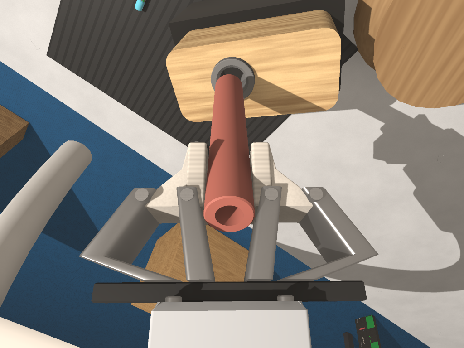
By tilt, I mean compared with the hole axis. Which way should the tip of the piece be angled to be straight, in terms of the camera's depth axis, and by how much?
Toward the camera, 5.8°

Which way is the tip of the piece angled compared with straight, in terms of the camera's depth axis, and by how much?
Away from the camera, 5.8°

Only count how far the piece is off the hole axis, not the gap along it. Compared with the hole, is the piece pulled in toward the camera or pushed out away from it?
Pulled in

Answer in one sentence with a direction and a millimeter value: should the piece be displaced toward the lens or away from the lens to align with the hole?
It should be displaced 3 mm away from the lens.

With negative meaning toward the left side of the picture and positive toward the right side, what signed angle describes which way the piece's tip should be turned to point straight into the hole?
+7.5°
